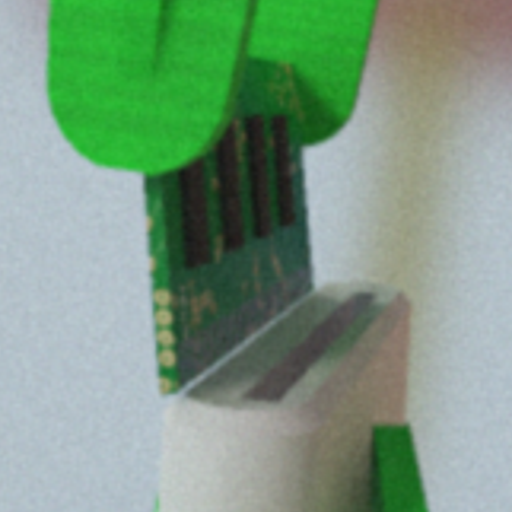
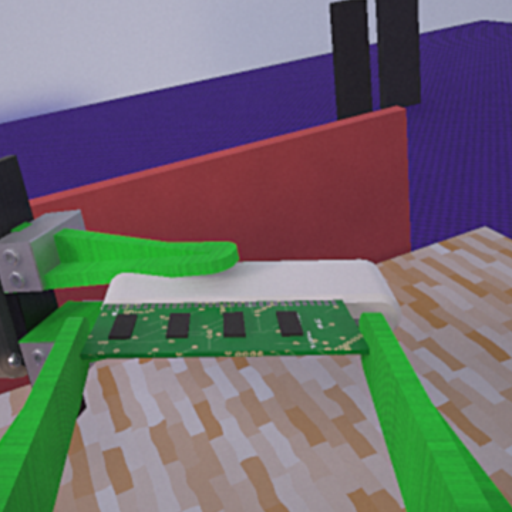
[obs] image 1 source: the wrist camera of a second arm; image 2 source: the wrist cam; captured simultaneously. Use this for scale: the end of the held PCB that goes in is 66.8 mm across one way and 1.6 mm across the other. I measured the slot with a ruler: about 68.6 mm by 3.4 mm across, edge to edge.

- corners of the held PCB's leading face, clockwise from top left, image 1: (163, 392), (301, 293), (313, 292), (181, 392)
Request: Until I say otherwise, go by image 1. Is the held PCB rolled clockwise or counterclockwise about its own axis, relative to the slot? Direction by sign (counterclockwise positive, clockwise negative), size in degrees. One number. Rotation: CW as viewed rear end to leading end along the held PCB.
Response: 0.0
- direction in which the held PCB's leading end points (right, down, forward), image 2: [0.02, -0.09, 1.00]
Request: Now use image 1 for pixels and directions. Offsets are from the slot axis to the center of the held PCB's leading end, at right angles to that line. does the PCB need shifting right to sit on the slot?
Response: yes
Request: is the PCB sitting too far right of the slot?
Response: no
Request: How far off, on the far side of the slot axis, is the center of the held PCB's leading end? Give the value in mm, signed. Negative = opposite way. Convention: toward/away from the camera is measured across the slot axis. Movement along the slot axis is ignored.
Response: -3.0
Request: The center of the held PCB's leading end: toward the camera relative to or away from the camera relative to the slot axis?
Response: toward
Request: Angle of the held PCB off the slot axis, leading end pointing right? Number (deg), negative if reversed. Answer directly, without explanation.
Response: +8.1
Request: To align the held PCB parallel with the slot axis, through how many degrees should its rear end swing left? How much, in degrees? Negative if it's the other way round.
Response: -8.1
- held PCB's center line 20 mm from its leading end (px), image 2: (223, 334)
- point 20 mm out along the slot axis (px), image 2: (241, 369)
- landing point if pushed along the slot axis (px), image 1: (254, 334)
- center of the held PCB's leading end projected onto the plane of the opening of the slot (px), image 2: (222, 303)
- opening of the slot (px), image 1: (325, 334)
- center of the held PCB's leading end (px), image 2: (222, 304)
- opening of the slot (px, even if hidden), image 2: (238, 326)
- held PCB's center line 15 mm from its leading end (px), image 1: (243, 194)
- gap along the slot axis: 0.3 mm
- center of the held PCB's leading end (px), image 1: (254, 331)
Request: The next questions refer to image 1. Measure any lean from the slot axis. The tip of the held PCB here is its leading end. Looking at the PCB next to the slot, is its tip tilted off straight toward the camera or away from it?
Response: Its tip is tilted off toward the camera.
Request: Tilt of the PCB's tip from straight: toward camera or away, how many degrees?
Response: Toward, 1.7°
